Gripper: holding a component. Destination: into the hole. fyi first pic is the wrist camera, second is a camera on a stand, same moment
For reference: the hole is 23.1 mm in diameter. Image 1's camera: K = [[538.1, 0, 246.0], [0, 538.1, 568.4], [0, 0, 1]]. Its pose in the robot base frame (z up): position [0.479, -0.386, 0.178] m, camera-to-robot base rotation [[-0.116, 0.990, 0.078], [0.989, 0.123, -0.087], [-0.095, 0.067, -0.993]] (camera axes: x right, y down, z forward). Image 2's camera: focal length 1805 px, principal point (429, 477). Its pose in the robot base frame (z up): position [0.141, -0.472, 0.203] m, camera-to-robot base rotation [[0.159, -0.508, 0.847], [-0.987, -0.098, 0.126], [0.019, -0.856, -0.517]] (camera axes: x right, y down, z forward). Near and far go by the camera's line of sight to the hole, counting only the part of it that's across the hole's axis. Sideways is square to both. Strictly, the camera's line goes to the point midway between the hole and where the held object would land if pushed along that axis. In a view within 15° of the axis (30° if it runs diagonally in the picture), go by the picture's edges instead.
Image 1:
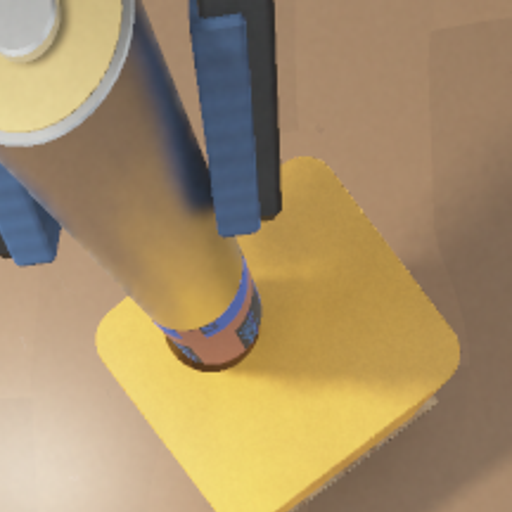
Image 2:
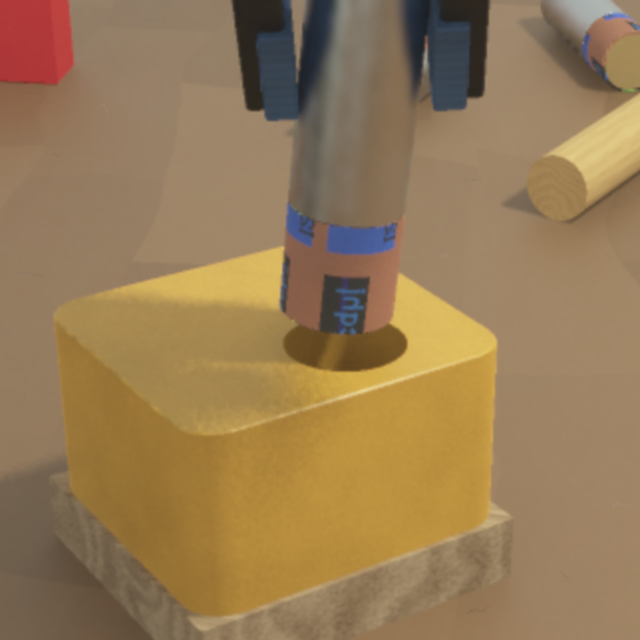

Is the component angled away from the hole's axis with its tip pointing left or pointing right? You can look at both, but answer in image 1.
right

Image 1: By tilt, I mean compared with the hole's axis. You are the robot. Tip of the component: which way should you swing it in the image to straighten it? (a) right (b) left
b

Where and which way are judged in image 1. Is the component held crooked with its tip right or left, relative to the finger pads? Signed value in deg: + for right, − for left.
+9

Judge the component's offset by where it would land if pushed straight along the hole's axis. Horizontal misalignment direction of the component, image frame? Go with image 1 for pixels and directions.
right

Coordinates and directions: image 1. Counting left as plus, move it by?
1.2 mm

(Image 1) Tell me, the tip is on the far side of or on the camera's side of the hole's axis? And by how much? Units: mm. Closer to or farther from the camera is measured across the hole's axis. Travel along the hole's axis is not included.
1.7 mm to the camera's side

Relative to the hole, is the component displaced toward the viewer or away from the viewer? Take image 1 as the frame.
Toward the viewer
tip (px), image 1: (215, 315)
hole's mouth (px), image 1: (211, 321)
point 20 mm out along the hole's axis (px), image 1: (195, 281)
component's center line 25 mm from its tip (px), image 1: (179, 260)
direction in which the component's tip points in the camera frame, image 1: [0.19, -0.07, 0.98]
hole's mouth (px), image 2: (345, 342)
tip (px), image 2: (336, 309)
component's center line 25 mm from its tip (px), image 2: (349, 182)
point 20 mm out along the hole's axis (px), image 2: (345, 242)
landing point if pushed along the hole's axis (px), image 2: (336, 339)
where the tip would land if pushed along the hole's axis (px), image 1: (219, 326)
